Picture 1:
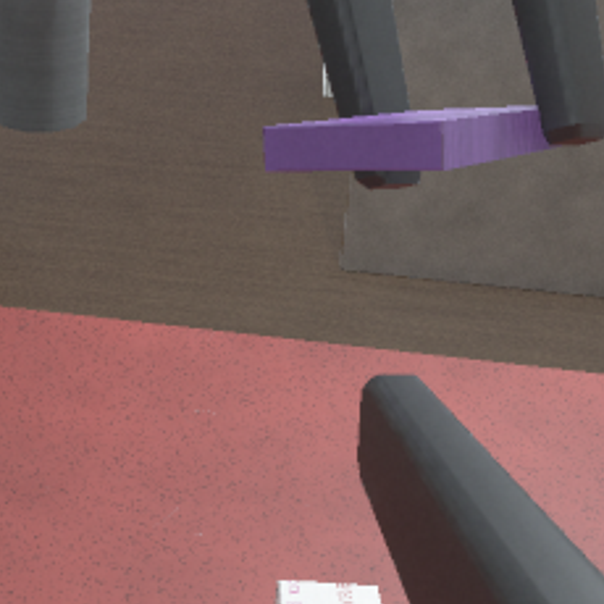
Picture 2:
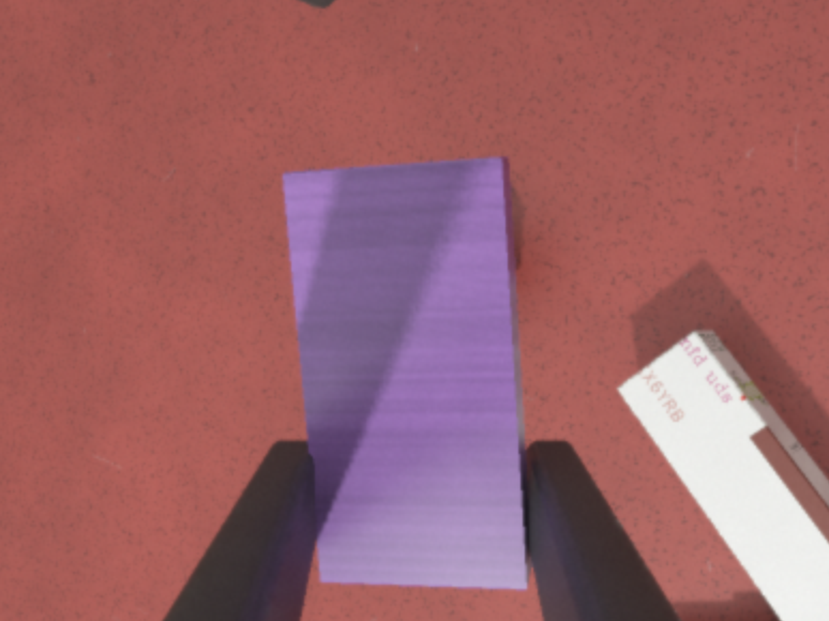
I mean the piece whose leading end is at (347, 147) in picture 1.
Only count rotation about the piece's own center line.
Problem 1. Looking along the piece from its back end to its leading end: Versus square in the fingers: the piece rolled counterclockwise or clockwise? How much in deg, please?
Counterclockwise, 12.8°
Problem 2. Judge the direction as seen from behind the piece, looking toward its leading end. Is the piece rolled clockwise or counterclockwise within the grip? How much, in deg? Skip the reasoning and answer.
Counterclockwise, 12.8°
